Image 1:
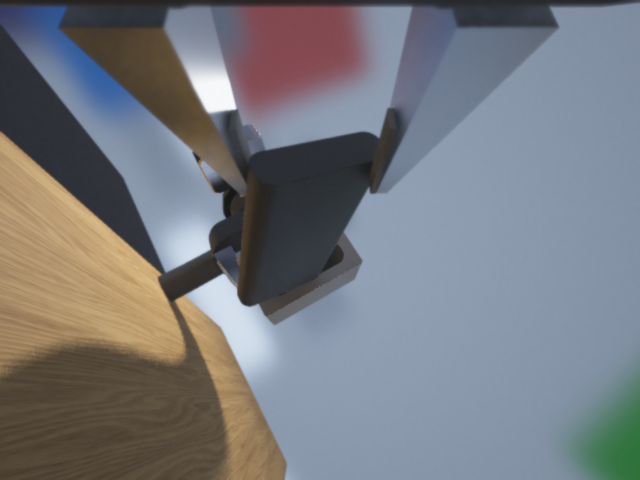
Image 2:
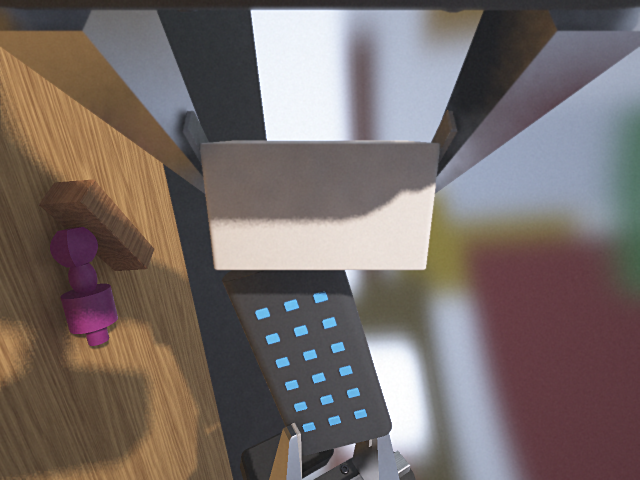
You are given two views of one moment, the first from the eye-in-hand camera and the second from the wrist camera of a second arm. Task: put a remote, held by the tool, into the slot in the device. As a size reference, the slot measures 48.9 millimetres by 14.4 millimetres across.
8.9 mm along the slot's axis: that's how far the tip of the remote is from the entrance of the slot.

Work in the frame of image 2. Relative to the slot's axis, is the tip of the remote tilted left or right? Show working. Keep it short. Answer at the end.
Tip at (279, 260)
50 mm back along its center line: (316, 361)
If it were straight, that would be at (283, 363)
The difference has a component of 32.8 px right
At about 2.24 px/mm, that's 32.8 / 2.24 = 14.6 mm
Its tail end leans asin(14.6 / 50) = 17° that way, so its tip points left
Answer: Left
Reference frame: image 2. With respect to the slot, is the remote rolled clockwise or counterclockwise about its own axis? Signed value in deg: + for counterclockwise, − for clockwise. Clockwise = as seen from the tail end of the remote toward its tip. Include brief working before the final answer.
Across its tip, its midline runs from (223, 277) to (336, 243)
Matched to the slot, that would run from (223, 276) to (336, 243)
So it's rolled about 1° clockwise
Answer: -1
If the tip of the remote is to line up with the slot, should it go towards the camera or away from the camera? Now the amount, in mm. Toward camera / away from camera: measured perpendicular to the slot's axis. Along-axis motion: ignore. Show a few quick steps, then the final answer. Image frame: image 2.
Image 2: tip at (279, 260), slot at (322, 241)
Image 1: tip at (280, 281), slot at (306, 268)
Let g be the gap along the axis, d the offset away from image 2's camera, and s the offset to the right in image 2
s ≈ -17.0 mm
In image 2 it looks 7.7 mm out along the axis: 0.95 g - 0.32 d - 0.02 s = 7.7
In image 1 it looks -5.9 mm out along the axis: 0.3 g - 0.9 d + 0.32 s = -5.9
Solving: g = 8.9 mm, d = 3.5 mm
Answer: Towards, 3.5 mm
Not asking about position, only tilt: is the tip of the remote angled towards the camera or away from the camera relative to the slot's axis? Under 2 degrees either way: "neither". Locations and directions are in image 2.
Away
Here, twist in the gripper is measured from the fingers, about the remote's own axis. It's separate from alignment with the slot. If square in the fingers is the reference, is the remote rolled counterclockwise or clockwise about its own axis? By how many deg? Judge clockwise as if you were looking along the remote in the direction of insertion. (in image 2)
Counterclockwise, 29 degrees
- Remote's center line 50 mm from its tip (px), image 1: (297, 231)
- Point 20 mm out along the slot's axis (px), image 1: (304, 256)
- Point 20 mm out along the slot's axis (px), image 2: (322, 288)
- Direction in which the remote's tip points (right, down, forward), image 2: [-0.30, -0.91, -0.28]
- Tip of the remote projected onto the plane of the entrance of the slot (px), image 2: (278, 239)
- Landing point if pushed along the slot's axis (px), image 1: (281, 285)
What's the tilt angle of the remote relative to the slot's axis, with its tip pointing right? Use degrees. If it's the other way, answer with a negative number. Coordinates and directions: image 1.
-16
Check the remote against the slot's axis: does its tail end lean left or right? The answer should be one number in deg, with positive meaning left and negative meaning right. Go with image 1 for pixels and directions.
-16
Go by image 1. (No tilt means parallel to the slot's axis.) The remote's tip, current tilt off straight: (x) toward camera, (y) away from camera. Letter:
x
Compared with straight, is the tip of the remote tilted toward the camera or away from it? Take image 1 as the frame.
The tip is tilted 6° toward the camera.
